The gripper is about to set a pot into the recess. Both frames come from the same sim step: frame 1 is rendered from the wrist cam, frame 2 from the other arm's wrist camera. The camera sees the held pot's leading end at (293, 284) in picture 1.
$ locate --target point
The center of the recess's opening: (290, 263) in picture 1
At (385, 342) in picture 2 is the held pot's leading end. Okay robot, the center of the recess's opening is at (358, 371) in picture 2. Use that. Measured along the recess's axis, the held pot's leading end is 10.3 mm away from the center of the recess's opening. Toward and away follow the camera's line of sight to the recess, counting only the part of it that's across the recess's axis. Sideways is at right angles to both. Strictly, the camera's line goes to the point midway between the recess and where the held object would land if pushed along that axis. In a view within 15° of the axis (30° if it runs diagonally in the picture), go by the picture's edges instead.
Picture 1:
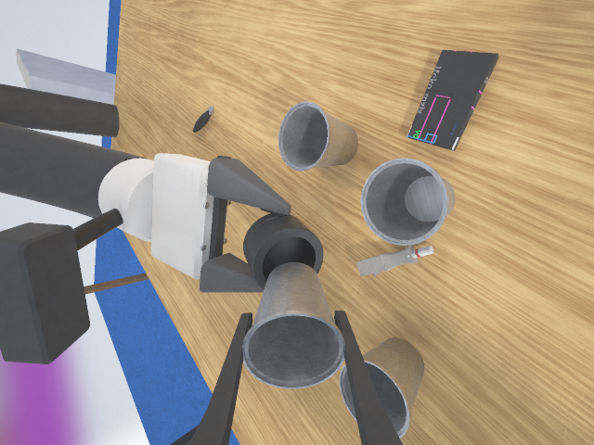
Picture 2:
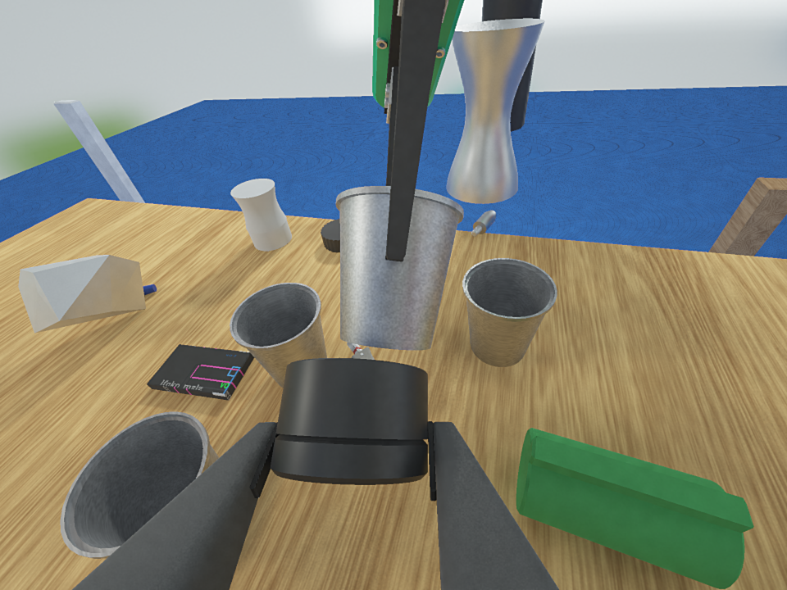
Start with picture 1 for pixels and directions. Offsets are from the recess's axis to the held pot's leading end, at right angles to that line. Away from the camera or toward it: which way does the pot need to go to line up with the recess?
toward
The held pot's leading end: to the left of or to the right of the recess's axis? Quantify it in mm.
5.7 mm left
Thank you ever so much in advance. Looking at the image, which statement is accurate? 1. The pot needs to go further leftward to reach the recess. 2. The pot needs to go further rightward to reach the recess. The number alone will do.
2
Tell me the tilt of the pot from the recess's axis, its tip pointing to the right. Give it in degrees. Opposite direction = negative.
+19
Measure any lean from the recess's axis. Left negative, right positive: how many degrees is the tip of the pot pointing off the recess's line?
19°
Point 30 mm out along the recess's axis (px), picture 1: (309, 290)
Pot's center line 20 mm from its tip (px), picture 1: (293, 308)
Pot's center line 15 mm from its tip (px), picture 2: (390, 300)
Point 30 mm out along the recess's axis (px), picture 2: (364, 290)
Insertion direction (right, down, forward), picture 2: [-0.04, 0.92, -0.40]
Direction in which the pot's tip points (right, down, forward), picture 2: [-0.11, 0.99, -0.06]
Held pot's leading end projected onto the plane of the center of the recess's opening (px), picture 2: (384, 372)
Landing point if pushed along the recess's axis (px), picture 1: (287, 275)
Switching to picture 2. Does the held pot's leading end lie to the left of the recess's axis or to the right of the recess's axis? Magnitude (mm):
8.9 mm right
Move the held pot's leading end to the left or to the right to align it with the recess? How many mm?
8.9 mm left
